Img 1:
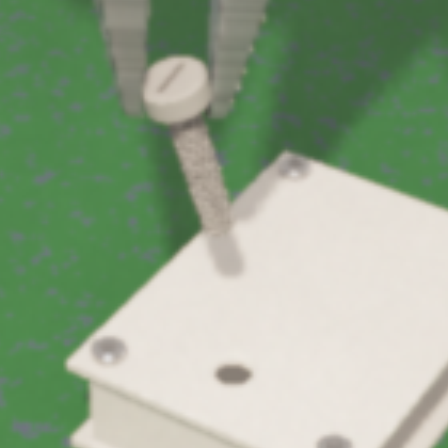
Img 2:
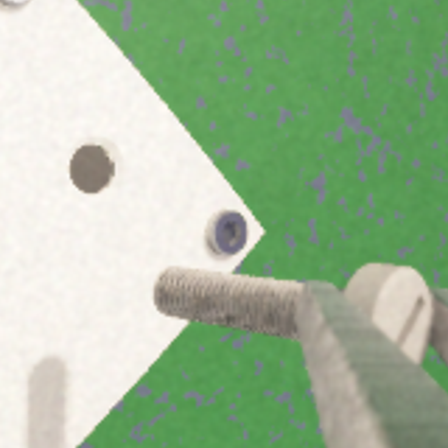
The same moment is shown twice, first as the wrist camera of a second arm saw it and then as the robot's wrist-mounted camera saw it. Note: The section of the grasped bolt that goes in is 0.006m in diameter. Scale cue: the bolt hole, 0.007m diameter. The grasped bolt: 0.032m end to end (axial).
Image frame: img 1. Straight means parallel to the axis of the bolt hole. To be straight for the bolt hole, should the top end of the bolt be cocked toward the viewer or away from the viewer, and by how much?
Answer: Away from the viewer, 5°
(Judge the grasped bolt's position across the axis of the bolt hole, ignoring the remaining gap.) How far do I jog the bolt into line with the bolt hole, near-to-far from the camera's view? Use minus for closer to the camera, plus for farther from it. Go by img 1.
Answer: -13.4 mm
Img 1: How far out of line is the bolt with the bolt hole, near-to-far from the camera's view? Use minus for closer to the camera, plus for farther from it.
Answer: +13.4 mm
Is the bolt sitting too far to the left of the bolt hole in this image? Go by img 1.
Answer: Yes
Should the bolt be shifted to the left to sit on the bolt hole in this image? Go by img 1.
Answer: No
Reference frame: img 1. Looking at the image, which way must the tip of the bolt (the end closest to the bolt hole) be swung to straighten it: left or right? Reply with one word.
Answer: left
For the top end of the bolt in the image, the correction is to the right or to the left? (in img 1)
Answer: right
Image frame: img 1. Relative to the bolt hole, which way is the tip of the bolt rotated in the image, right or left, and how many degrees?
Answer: Right, 15 degrees
